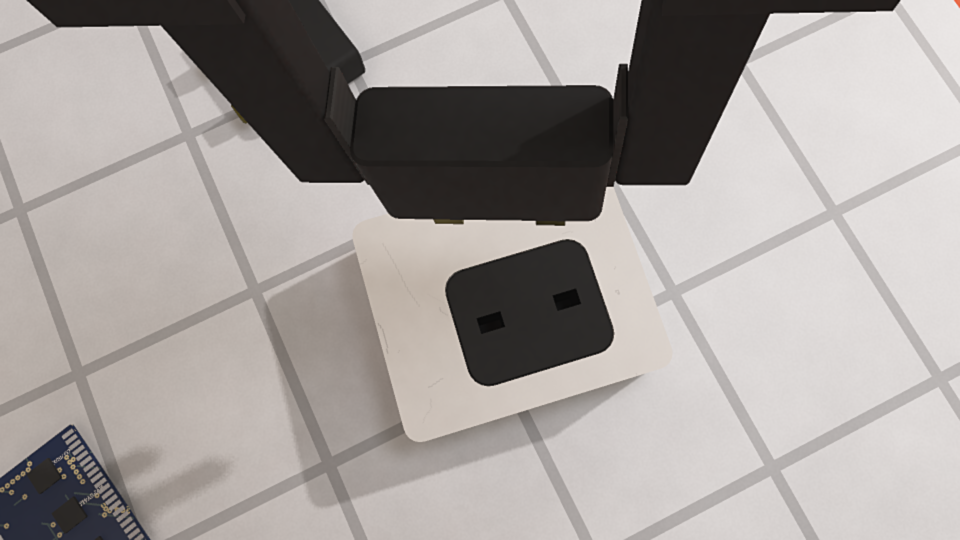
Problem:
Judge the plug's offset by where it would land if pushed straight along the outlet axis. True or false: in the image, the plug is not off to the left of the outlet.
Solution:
False
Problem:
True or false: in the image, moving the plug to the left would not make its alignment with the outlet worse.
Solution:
False
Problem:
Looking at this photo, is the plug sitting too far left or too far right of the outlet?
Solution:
It's sitting too far left.
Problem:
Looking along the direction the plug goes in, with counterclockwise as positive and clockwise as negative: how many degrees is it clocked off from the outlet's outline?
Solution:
-20°
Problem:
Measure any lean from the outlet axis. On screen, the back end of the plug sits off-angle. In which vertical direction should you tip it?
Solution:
Down
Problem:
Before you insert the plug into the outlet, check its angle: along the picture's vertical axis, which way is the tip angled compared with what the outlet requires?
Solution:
Down
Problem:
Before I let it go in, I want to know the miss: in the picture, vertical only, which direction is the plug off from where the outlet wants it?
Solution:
Up
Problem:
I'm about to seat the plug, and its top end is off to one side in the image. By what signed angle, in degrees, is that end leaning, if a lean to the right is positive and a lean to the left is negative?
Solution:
-5°
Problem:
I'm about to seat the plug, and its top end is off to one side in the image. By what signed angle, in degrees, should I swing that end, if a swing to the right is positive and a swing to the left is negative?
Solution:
5°
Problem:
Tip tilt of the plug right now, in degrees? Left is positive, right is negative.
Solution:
-5°
